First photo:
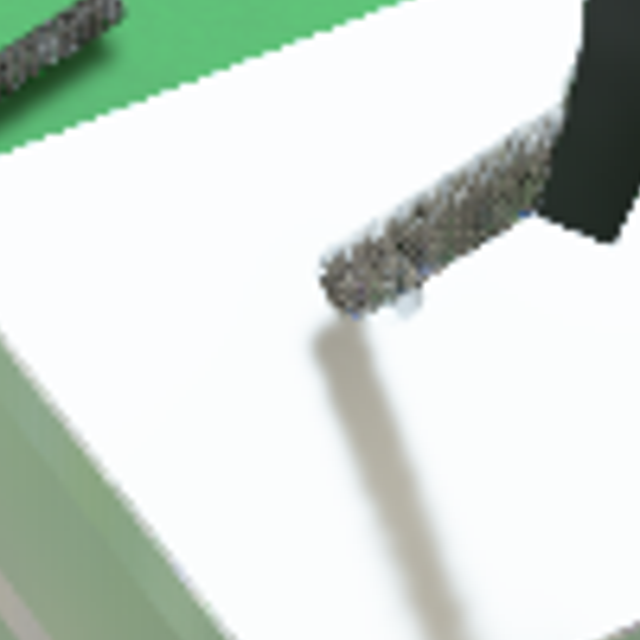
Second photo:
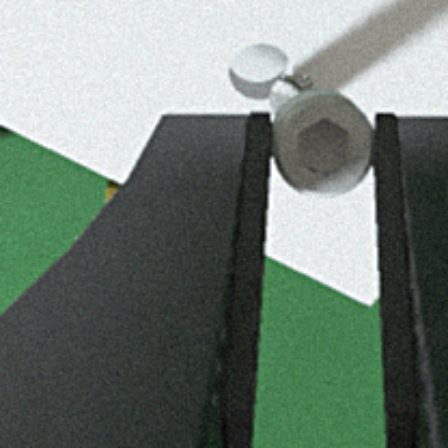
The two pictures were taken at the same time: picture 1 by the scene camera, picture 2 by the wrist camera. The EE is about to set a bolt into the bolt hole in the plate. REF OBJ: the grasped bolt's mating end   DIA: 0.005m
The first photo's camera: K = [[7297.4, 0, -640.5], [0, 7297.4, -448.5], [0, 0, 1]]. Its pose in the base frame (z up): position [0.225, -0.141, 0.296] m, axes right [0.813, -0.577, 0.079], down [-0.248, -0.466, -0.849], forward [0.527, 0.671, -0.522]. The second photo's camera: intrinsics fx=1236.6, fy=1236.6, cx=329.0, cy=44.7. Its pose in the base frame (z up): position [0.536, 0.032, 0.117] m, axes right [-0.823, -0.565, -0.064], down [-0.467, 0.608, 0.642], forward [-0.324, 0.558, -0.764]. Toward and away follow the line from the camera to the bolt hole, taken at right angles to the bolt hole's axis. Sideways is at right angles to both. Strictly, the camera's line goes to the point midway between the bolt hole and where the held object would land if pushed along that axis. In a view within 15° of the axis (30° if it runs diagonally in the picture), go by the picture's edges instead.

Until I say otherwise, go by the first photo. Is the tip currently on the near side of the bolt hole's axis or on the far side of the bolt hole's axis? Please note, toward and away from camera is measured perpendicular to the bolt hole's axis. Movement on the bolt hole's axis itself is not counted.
Near side
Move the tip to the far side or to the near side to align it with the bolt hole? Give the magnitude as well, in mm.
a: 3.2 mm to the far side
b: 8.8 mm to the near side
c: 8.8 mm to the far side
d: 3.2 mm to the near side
a
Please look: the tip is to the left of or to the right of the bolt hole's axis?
Left
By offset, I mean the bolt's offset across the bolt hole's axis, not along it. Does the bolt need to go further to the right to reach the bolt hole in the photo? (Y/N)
Y
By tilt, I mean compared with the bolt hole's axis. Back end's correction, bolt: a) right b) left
b
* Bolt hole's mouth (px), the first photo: (377, 284)
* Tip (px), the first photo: (344, 284)
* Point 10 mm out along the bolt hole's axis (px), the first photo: (434, 185)
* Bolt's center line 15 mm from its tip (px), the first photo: (505, 183)
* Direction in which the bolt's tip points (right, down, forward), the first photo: [-0.55, 0.47, 0.69]
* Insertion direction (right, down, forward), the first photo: [-0.25, 0.67, 0.70]
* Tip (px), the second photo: (294, 98)
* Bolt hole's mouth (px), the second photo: (260, 72)
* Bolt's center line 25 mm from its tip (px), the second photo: (320, 140)
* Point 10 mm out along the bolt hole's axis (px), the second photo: (266, 122)
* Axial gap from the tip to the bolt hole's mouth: 2.0 mm
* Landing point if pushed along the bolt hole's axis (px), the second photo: (292, 89)
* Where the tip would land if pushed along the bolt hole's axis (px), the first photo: (333, 303)
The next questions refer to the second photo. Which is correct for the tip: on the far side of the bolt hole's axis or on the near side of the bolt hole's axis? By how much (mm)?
Far side, 2.4 mm
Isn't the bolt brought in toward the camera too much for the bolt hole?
No
